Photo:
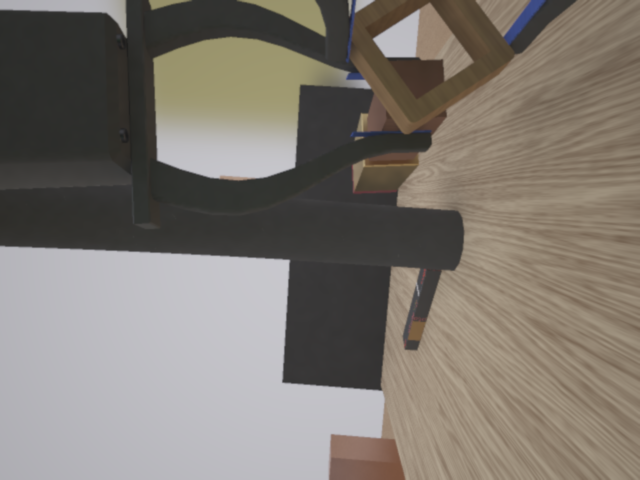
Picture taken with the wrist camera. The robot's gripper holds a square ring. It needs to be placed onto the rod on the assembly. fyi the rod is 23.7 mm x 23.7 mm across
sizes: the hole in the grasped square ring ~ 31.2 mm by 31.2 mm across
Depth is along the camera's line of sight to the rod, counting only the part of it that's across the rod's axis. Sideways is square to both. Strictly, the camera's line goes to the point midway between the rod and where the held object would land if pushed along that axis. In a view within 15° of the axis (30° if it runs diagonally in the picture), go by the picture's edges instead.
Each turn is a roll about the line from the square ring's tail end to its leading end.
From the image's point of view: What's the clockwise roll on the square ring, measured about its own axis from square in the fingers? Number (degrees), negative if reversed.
-32
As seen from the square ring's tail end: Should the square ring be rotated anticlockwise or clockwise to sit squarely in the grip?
clockwise
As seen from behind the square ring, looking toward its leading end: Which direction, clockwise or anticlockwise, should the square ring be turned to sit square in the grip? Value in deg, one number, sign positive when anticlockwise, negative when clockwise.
-32
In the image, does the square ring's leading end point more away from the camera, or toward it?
away
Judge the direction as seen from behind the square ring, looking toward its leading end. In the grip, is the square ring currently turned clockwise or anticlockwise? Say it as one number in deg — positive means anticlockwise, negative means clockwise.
32
